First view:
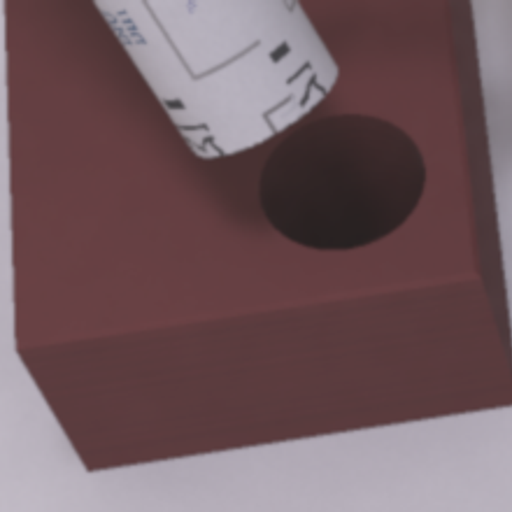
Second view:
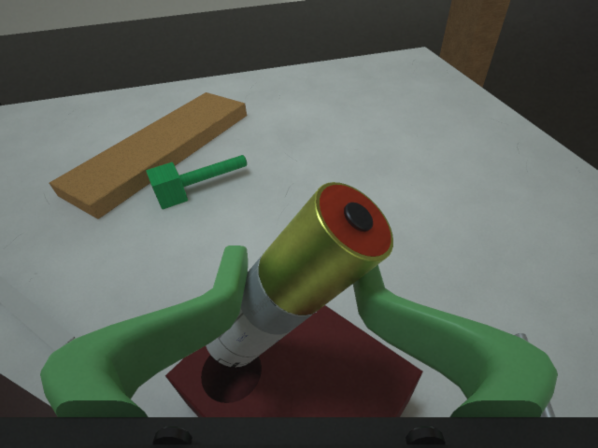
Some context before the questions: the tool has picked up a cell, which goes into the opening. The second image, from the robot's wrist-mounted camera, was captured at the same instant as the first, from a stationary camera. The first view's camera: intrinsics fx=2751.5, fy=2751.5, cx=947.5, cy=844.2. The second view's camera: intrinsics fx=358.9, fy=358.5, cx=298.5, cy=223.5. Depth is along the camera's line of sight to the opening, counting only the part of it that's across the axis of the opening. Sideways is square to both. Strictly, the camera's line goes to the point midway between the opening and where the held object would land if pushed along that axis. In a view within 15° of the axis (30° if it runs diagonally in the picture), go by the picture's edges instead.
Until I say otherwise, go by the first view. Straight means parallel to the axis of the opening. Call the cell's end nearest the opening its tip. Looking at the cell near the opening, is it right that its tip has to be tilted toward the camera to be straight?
No
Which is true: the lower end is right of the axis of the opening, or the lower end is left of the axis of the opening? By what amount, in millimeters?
6 mm left
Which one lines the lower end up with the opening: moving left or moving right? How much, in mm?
6 mm right
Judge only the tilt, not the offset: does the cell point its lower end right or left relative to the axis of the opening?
Right
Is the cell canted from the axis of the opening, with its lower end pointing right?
Yes
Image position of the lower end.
(266, 110)
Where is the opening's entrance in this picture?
(342, 181)
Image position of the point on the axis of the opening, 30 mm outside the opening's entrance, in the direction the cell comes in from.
(285, 28)
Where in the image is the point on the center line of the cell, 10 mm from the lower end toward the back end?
(222, 42)
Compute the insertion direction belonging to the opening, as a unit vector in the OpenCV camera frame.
[0.03, 0.41, 0.91]
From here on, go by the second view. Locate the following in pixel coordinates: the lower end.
(233, 335)
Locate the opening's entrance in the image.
(231, 371)
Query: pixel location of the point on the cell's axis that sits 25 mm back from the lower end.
(265, 305)
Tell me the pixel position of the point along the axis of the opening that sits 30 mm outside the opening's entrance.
(213, 330)
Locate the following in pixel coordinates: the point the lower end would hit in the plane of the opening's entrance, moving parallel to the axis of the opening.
(241, 357)
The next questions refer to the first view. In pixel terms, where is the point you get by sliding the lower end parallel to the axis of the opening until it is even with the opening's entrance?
(299, 193)
